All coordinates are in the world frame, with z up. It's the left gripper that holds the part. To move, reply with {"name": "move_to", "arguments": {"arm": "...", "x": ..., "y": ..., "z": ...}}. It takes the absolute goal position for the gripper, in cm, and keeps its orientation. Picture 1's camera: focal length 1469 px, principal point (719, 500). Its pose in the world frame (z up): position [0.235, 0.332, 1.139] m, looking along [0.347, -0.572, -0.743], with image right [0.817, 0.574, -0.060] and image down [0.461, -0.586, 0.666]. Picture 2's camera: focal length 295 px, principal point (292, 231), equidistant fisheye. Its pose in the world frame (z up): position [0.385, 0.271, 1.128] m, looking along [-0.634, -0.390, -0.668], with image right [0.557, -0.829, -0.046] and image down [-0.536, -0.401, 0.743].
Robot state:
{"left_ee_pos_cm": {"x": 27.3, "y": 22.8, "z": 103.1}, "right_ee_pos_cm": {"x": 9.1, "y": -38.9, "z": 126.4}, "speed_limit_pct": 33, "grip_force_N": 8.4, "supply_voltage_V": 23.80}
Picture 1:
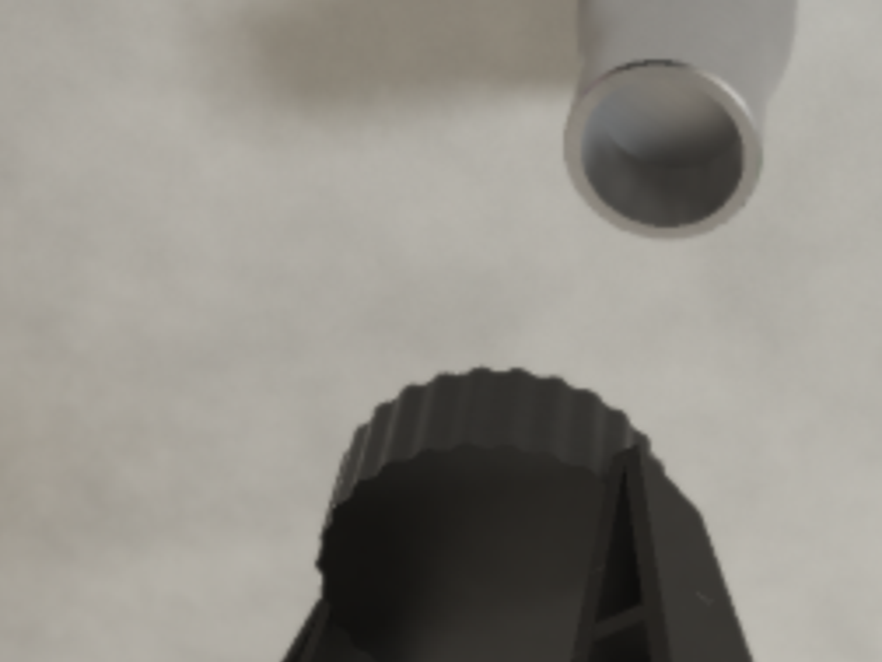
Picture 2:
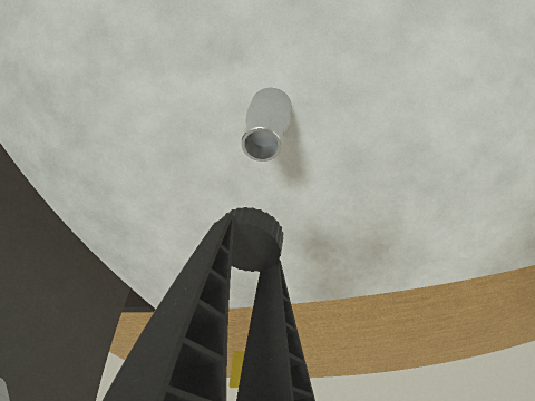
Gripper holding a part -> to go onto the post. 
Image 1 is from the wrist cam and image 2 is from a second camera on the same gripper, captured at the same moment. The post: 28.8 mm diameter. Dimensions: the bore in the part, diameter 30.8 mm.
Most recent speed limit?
33%

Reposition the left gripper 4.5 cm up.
{"name": "move_to", "arguments": {"arm": "left", "x": 27.3, "y": 22.8, "z": 107.6}}

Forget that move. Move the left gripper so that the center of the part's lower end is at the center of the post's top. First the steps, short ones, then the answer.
Now at {"x": 27.3, "y": 22.8, "z": 103.1}
Move by {"x": 0.7, "y": 0.8, "z": -7.2}
x: 27.3 + 0.7 = 28.0
y: 22.8 + 0.8 = 23.6
z: 103.1 - 7.2 = 95.9
Answer: {"name": "move_to", "arguments": {"arm": "left", "x": 28.0, "y": 23.6, "z": 95.9}}
